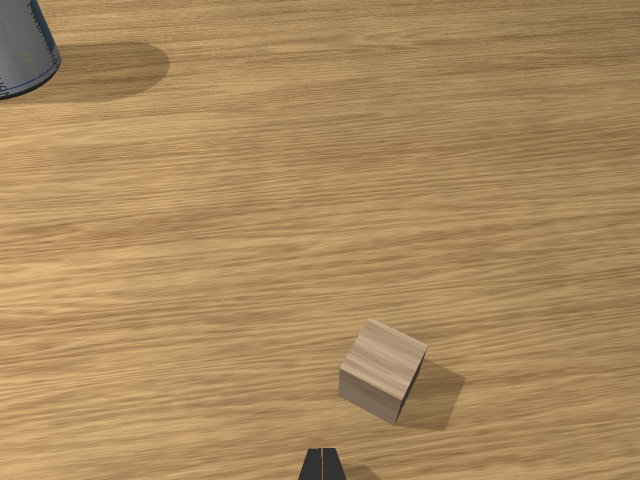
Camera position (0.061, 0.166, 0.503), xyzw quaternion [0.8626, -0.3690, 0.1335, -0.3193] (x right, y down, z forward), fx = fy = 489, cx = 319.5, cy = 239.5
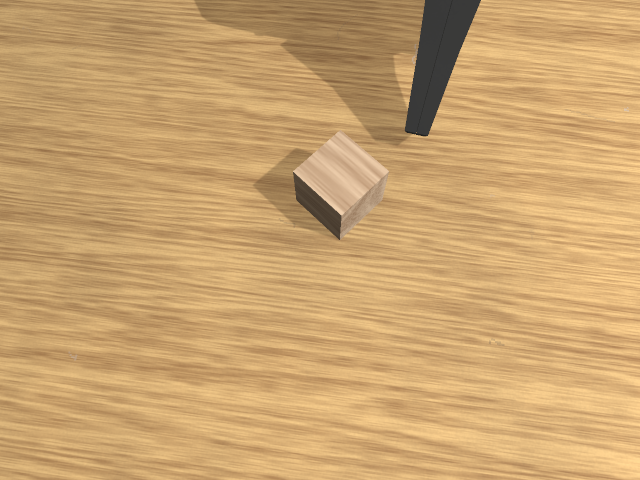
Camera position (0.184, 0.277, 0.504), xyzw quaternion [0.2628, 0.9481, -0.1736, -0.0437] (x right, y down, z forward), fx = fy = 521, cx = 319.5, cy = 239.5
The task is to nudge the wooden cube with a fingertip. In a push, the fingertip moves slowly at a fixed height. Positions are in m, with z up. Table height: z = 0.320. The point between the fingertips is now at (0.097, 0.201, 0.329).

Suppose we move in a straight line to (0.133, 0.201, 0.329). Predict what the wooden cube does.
It slides, and turns counterclockwise by about 30° (seen from above).

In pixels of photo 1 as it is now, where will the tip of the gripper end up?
(388, 389)

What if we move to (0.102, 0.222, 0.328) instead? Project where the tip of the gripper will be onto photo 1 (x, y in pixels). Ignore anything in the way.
(289, 410)

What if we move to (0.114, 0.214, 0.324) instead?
(328, 406)

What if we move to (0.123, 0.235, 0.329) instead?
(306, 348)
